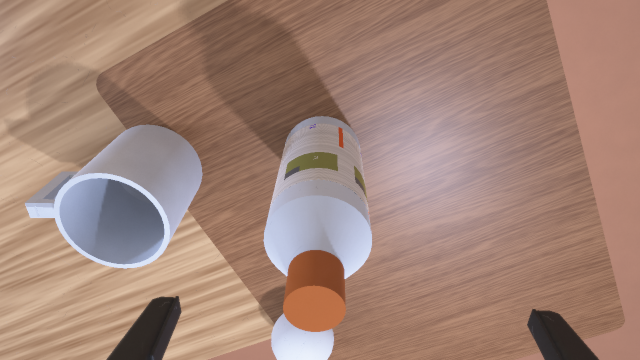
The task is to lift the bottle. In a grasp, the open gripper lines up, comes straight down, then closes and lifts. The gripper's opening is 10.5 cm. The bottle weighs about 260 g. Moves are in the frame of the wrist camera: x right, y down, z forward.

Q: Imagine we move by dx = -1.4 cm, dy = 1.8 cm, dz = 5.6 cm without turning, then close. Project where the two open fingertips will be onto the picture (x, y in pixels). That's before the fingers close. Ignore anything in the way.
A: (189, 310) and (434, 318)

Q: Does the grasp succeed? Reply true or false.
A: false

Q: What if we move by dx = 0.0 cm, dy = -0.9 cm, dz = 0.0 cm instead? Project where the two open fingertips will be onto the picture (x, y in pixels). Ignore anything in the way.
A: (180, 273) and (529, 286)

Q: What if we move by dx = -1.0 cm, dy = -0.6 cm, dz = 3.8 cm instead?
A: (186, 260) and (457, 270)
